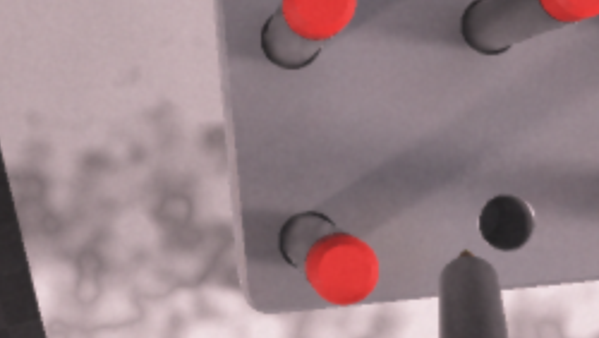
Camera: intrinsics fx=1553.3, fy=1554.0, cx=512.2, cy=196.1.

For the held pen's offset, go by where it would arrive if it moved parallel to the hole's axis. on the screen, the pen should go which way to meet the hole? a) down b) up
b

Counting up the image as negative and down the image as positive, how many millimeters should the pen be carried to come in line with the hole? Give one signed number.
-3 mm

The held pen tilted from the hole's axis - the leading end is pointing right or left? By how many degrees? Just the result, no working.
right, 8 degrees

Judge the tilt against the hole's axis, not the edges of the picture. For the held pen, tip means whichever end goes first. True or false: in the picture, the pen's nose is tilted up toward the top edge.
True

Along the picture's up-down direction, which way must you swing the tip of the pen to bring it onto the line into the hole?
Downward

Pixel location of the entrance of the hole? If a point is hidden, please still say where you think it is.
(506, 222)

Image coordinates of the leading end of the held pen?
(465, 251)

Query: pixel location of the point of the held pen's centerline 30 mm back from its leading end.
(471, 313)

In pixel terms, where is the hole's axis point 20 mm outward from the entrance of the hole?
(531, 228)

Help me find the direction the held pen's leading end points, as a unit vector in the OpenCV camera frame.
[-0.05, -0.22, 0.97]

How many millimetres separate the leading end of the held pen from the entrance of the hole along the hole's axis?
Unclear from nearly end-on: roughly 12 to 38 mm. A side view would settle it.

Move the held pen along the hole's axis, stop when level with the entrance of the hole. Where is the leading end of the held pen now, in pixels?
(435, 240)

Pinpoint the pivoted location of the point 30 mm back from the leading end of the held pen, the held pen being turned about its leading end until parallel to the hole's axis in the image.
(505, 266)

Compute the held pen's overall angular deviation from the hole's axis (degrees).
14 degrees
